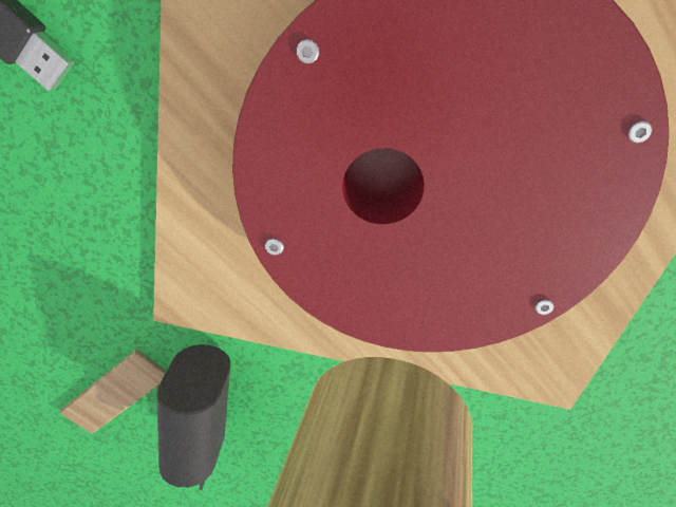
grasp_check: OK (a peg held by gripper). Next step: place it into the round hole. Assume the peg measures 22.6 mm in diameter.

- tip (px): [388, 419]
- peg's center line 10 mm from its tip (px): [375, 483]
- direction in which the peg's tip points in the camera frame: [0.24, -0.49, 0.84]
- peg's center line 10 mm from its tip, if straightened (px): [389, 485]
